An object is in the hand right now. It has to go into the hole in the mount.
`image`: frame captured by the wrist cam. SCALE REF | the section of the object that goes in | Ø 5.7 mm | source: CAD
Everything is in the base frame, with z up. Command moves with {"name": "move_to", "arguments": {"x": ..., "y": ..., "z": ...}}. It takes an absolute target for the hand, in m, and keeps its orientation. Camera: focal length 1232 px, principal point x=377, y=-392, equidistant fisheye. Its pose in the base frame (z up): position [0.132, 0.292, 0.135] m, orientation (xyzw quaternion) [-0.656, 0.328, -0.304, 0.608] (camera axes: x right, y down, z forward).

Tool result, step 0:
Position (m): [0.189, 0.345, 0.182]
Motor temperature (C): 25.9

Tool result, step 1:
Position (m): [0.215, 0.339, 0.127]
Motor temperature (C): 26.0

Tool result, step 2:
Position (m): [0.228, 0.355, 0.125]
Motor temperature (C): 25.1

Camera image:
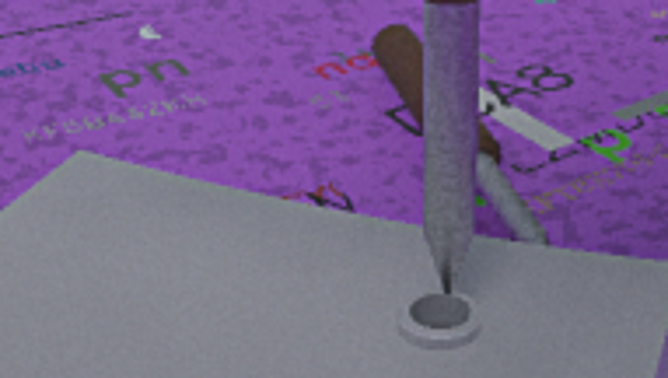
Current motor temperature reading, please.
25.1 C

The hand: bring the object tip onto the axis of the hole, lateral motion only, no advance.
{"name": "move_to", "arguments": {"x": 0.225, "y": 0.354, "z": 0.125}}

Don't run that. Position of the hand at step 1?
[0.215, 0.339, 0.127]
